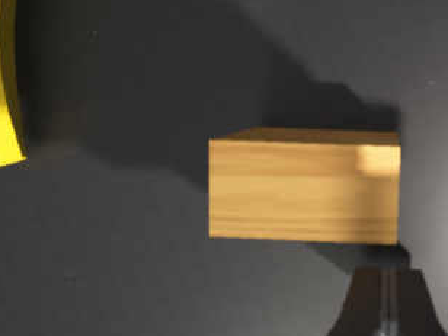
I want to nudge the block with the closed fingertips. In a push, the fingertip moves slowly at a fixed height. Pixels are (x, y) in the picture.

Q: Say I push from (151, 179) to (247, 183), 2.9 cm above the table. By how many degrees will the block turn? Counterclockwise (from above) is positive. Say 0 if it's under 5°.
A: 0
